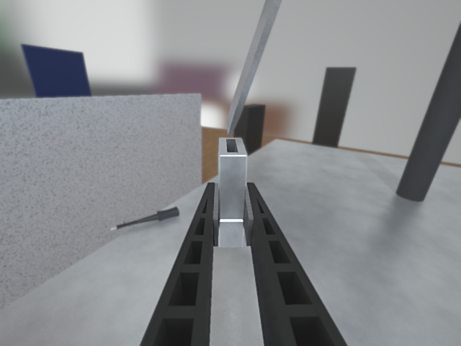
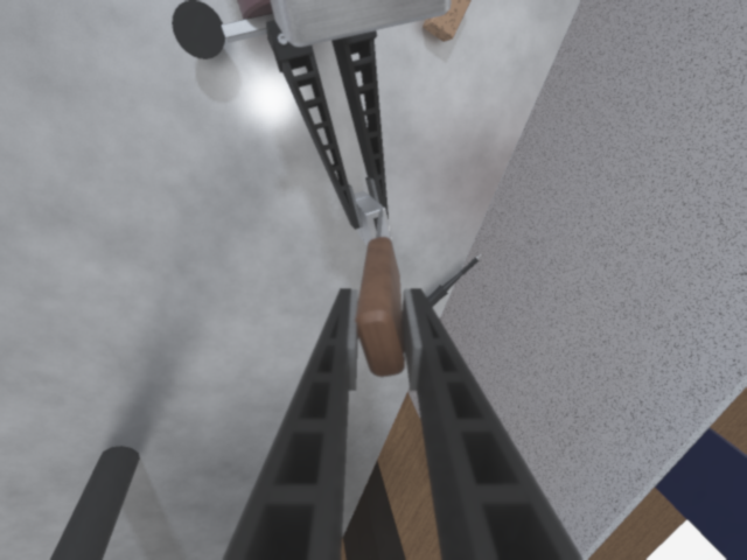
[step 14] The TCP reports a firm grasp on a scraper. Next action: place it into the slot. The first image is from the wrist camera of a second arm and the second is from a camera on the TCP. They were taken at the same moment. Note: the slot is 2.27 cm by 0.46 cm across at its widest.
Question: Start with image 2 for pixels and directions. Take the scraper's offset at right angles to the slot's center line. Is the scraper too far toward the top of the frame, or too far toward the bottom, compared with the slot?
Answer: Too far toward the top
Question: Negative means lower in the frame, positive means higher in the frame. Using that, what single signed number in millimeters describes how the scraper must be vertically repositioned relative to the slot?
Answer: -9.4 mm
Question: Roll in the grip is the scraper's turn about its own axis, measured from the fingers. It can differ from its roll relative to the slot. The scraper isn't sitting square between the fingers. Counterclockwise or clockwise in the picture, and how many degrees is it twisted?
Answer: Counterclockwise, 15°
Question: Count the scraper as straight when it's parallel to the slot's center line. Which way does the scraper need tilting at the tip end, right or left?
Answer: Left
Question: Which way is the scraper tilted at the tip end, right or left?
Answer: Right
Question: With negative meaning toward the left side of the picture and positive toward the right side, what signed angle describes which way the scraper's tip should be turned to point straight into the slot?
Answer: -18°
